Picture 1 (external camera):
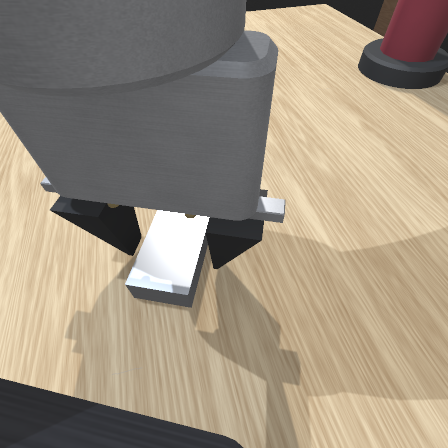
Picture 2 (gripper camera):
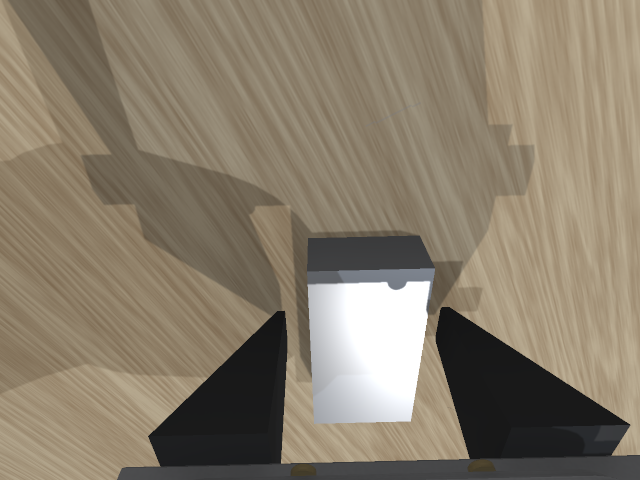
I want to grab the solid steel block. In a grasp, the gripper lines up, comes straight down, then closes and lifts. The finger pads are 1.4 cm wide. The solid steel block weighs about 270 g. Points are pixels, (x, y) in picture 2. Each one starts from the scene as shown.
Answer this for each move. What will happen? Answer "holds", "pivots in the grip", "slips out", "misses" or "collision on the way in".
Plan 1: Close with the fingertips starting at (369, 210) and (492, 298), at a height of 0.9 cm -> slips out
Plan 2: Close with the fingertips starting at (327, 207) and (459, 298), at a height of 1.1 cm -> slips out
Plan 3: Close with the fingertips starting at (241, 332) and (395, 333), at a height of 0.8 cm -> collision on the way in
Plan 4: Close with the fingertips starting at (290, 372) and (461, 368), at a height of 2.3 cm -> misses
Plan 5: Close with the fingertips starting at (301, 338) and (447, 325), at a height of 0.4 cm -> holds
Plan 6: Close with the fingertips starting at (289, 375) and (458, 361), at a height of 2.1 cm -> misses
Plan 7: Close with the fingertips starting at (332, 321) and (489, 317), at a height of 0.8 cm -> collision on the way in
